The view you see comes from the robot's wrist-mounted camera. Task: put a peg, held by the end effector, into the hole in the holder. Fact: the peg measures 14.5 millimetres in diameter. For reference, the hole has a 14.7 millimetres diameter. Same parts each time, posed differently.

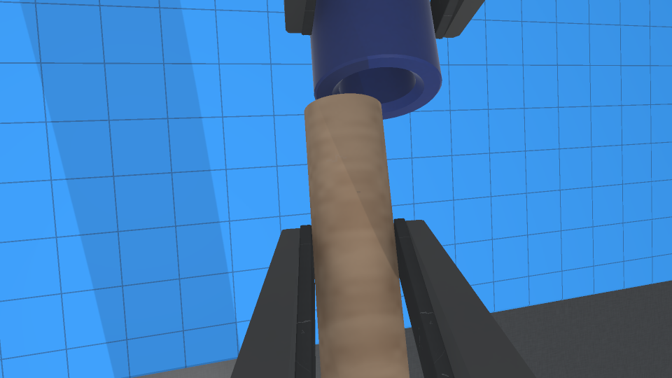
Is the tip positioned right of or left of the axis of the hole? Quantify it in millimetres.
Left, 7 mm
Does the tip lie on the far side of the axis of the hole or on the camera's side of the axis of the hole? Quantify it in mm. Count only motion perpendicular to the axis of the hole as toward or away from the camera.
Camera's side, 1 mm
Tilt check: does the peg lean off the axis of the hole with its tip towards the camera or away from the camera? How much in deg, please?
Towards, 5°
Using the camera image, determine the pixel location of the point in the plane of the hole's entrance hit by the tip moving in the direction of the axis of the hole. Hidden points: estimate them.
(341,94)
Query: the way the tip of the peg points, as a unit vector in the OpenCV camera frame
[-0.08, -0.96, 0.26]
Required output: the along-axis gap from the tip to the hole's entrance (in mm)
3 mm

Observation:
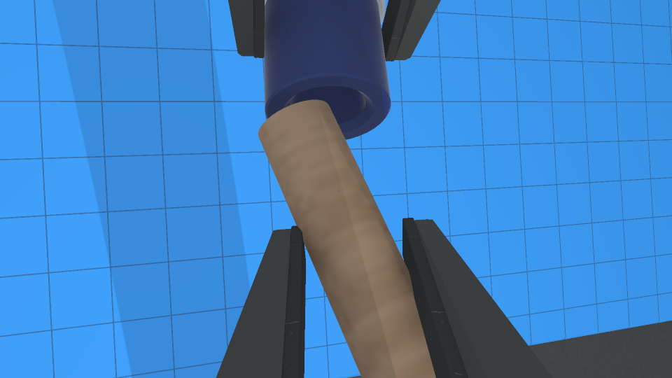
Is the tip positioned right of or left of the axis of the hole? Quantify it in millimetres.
Left, 7 mm
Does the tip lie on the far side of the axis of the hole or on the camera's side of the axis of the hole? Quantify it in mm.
Camera's side, 2 mm
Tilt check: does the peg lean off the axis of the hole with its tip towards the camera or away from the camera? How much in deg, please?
Towards, 6°
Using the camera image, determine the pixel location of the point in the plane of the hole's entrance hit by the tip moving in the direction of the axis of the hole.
(293,110)
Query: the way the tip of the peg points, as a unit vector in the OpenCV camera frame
[-0.40, -0.87, 0.28]
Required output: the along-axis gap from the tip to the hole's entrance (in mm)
3 mm

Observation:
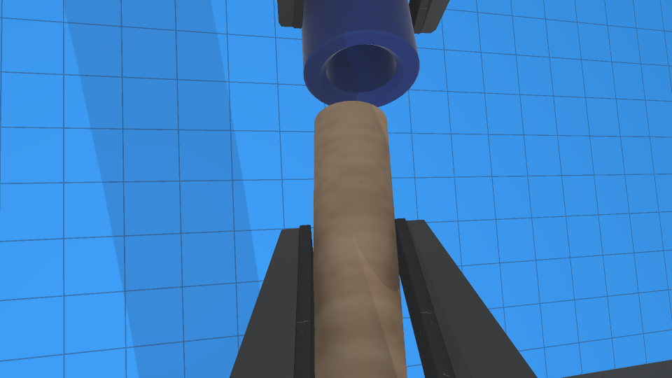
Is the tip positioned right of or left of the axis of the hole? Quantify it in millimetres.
Left, 3 mm
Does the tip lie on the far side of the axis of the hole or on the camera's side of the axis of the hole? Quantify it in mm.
0 mm
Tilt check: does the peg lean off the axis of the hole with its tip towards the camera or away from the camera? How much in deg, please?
0°
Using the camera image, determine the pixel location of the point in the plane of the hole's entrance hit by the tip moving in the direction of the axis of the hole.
(346,78)
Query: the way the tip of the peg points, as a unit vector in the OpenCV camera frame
[-0.02, -0.86, 0.51]
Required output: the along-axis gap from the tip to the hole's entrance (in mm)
12 mm

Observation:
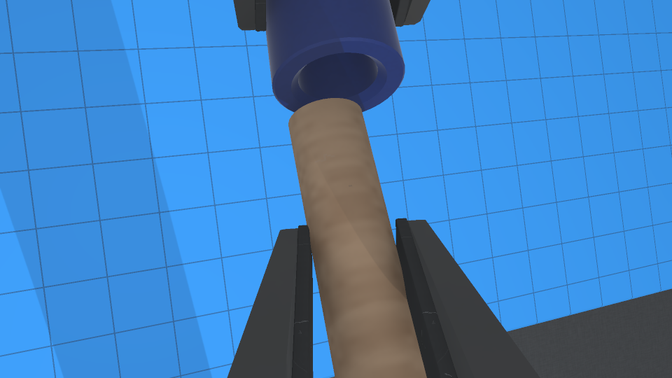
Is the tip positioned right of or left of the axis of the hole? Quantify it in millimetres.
Left, 4 mm
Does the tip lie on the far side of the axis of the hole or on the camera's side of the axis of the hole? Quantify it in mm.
Far side, 8 mm
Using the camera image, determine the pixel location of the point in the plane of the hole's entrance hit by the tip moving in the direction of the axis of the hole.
(323,110)
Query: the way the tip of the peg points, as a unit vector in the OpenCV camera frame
[-0.19, -0.90, 0.40]
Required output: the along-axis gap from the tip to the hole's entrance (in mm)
2 mm

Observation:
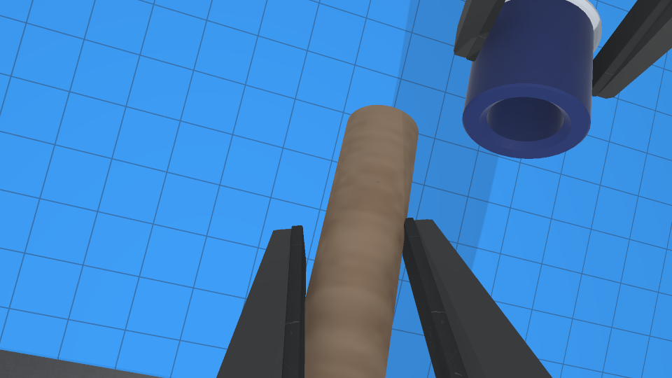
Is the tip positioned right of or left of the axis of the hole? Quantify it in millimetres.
Left, 27 mm
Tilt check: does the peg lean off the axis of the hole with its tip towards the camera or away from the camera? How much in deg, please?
Away, 6°
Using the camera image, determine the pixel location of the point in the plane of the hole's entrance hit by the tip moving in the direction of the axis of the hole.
(389,101)
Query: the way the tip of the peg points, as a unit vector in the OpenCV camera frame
[0.19, -0.81, 0.56]
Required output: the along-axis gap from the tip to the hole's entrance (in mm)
7 mm
